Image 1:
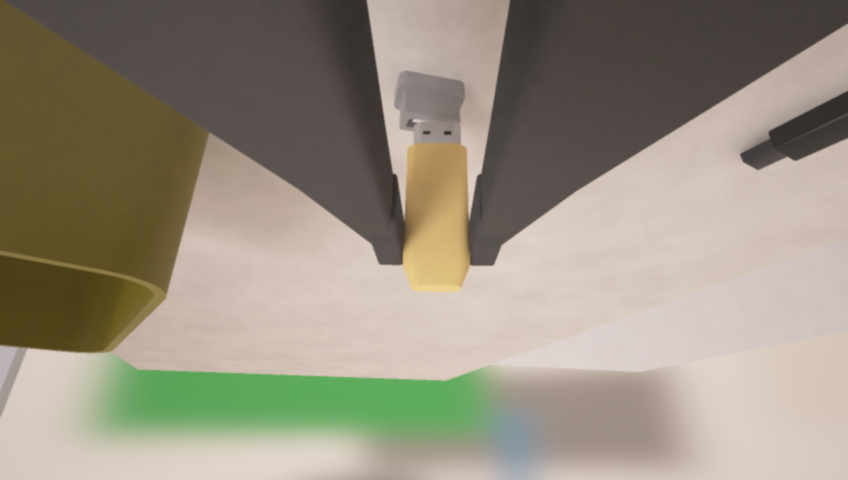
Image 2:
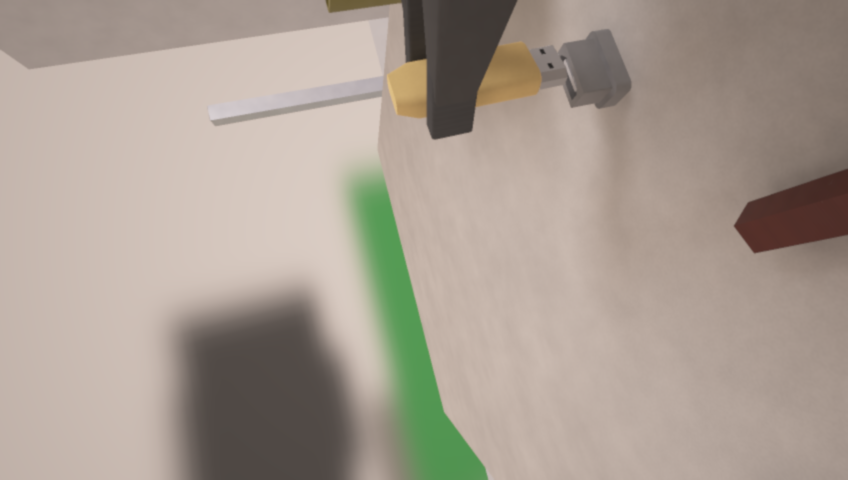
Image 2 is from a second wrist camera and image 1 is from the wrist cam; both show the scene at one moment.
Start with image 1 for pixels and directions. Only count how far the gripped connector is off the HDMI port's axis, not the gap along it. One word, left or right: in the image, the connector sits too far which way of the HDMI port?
right
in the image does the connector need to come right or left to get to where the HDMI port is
left
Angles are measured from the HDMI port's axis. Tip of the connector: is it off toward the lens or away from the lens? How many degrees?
Toward the lens, 3°
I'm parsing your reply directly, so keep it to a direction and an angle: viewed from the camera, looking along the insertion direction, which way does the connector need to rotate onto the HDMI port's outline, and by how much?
clockwise 15°
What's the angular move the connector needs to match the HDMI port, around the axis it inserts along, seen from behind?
15 degrees clockwise
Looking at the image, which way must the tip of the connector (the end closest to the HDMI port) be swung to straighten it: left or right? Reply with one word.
left
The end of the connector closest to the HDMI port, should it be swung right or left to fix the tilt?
It should be swung left.
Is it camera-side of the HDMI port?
Yes.
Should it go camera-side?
No.
